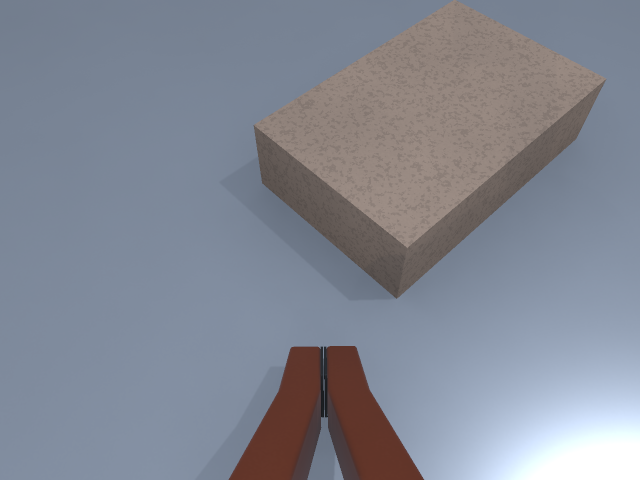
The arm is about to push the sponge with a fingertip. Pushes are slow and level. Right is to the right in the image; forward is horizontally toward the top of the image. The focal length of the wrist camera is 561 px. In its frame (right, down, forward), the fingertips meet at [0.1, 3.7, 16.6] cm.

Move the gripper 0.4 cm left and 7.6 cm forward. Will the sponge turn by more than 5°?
Yes.
